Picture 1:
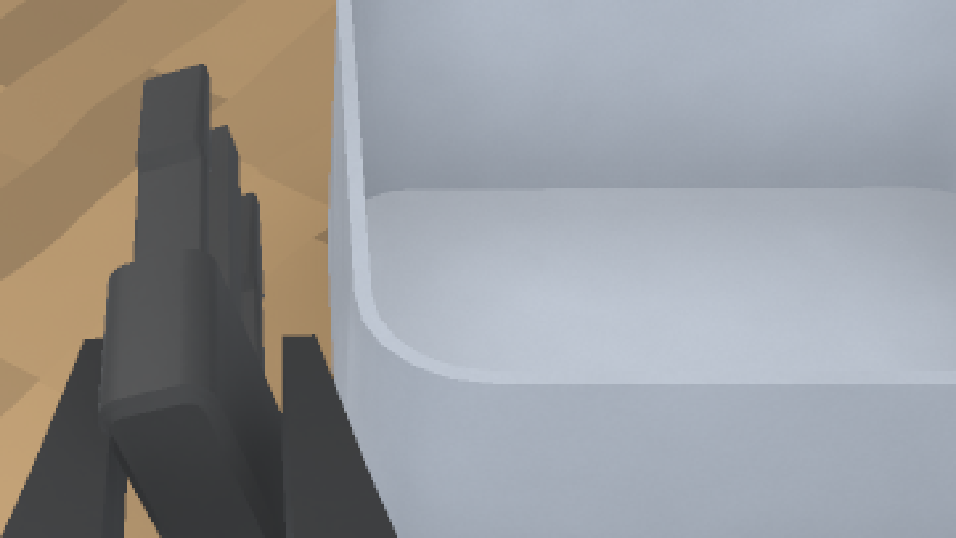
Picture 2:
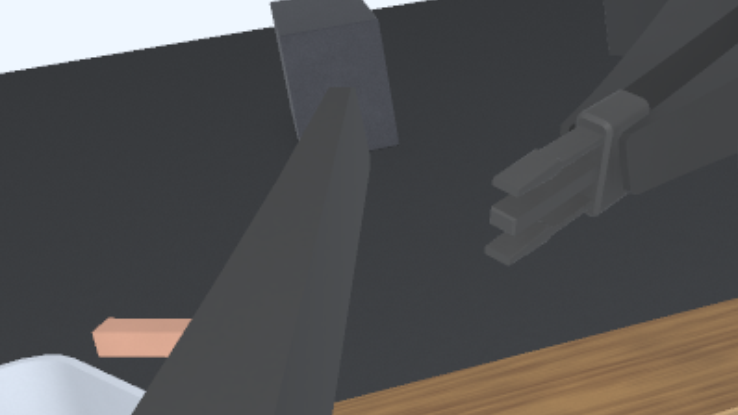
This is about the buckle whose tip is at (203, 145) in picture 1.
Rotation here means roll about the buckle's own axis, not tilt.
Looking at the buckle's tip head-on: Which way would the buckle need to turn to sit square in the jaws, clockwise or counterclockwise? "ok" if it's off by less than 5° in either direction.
Counterclockwise

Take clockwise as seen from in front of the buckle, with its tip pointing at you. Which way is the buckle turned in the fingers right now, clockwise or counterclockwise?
Clockwise

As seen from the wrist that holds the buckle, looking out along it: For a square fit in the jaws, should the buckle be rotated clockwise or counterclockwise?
Clockwise
